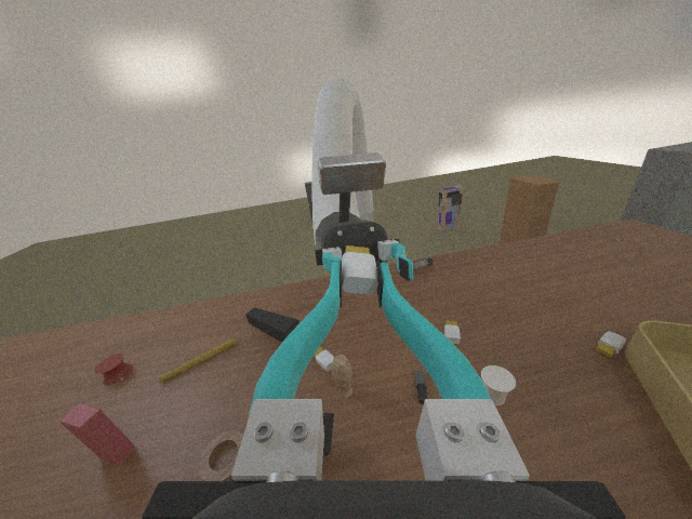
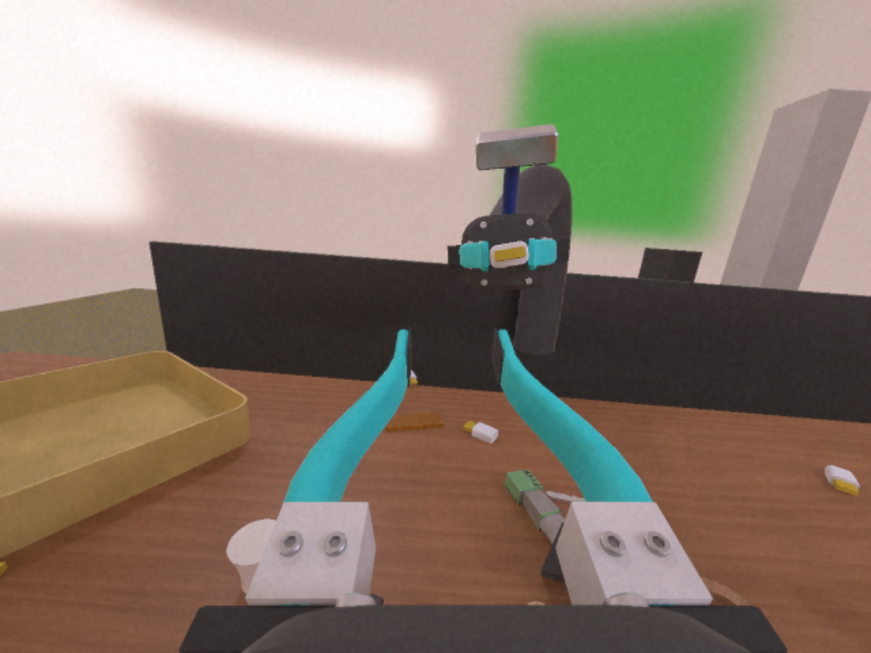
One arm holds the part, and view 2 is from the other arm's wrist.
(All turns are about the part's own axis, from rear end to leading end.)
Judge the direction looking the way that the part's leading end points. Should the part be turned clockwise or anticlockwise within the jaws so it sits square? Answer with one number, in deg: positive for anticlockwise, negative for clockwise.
7
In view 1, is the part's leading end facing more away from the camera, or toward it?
away
